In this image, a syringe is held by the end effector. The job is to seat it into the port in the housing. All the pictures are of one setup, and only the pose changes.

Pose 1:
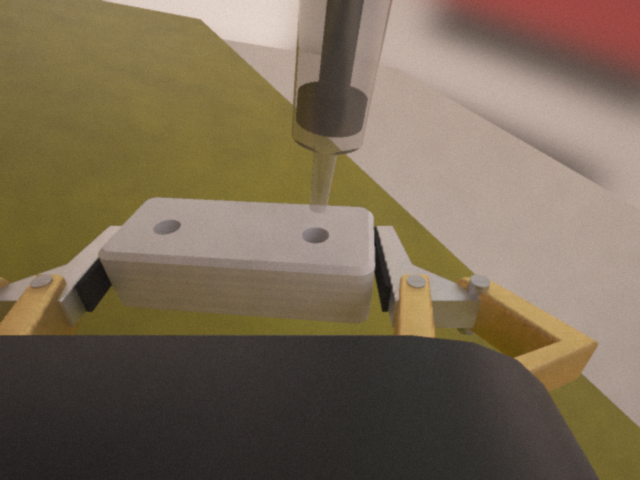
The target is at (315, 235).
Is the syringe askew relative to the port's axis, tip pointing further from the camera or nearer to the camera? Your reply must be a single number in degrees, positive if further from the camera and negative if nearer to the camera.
6
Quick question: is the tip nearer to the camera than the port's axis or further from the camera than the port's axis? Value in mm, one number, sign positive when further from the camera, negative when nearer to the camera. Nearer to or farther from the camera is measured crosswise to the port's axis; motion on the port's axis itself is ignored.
2
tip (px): (318, 207)
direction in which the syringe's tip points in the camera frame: [-0.11, 0.73, 0.67]

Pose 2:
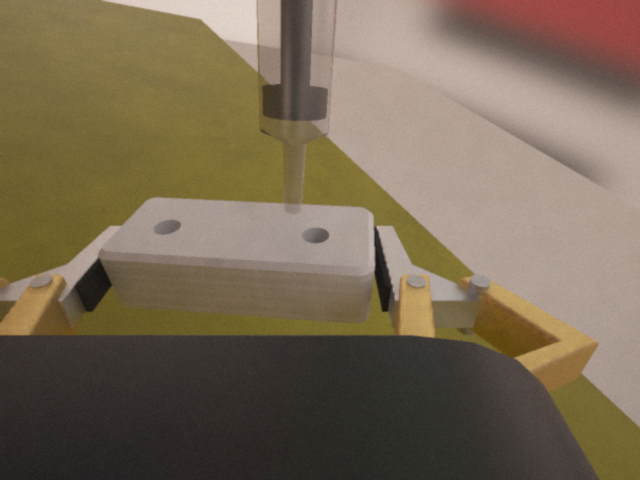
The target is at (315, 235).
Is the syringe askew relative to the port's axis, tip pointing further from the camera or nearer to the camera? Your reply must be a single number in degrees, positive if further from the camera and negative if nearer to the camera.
-8
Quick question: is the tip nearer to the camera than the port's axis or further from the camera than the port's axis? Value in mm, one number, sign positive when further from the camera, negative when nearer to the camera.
1
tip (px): (293, 210)
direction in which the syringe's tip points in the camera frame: [-0.05, 0.88, 0.46]

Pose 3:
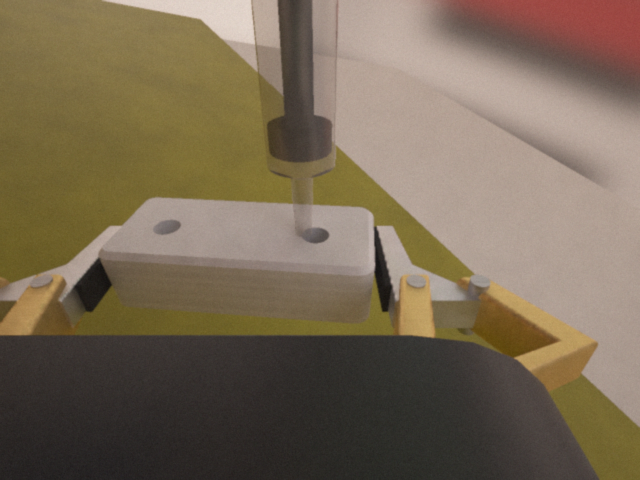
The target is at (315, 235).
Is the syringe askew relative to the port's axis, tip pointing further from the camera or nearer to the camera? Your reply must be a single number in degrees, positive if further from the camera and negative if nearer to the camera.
0
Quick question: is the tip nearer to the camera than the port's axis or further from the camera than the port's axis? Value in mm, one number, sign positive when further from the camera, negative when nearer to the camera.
1
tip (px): (303, 232)
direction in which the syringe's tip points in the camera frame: [0.01, 0.81, 0.59]

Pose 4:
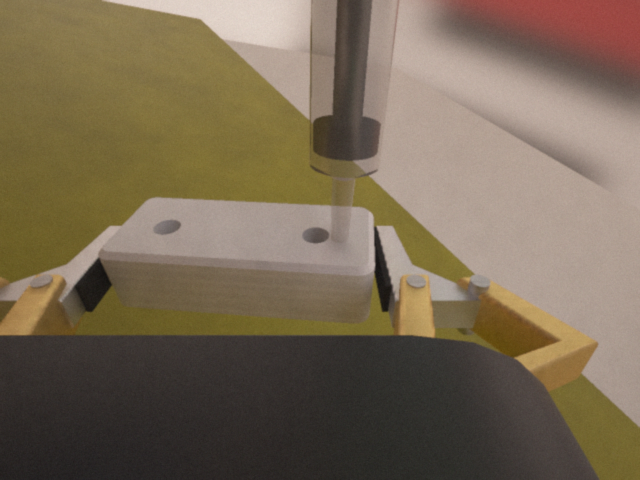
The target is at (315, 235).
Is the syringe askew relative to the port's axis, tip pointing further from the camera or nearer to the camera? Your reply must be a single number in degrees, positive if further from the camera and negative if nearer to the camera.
-4
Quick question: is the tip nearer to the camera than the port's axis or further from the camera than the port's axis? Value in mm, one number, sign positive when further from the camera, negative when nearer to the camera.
-3
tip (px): (339, 238)
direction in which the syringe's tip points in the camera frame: [-0.02, 0.84, 0.54]

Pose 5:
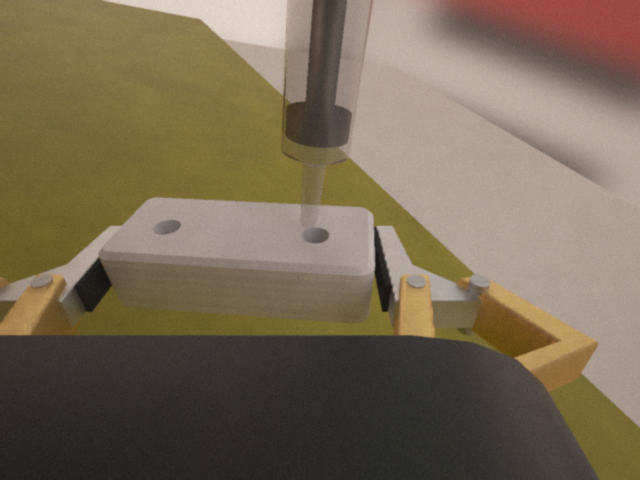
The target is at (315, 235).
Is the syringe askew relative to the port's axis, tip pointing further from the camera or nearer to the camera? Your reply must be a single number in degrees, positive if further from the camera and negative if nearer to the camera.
-2
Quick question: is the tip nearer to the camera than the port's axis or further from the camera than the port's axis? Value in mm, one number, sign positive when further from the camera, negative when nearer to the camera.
1
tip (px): (308, 223)
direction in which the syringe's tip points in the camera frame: [-0.10, 0.82, 0.56]

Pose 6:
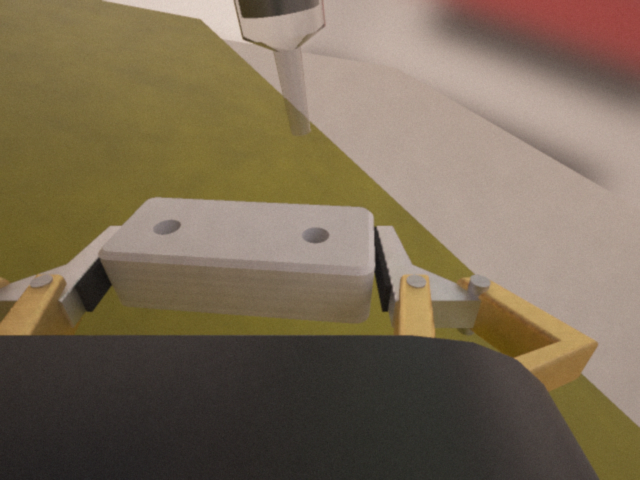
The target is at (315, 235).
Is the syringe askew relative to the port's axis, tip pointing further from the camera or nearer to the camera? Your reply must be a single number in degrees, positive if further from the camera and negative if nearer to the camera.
3
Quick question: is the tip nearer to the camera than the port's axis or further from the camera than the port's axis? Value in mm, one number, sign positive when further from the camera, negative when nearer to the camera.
1
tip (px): (300, 131)
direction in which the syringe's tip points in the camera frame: [0.13, 0.77, 0.63]

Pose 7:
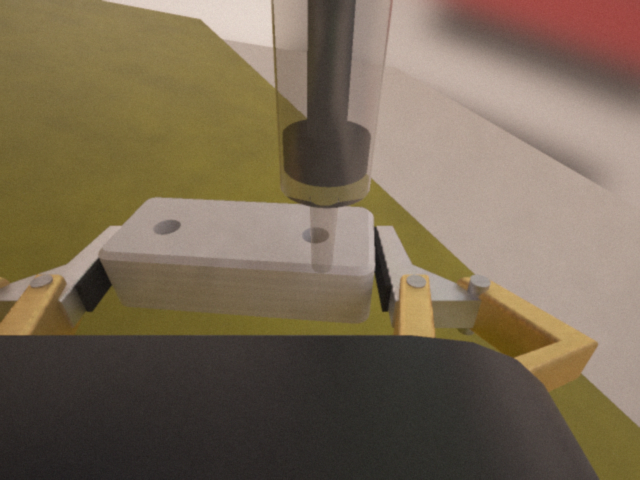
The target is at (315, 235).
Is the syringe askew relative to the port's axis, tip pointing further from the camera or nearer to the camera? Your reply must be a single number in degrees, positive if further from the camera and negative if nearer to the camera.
2
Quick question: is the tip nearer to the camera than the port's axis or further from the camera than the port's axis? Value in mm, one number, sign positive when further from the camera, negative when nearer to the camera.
-20
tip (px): (321, 266)
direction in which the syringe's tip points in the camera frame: [-0.02, 0.78, 0.62]
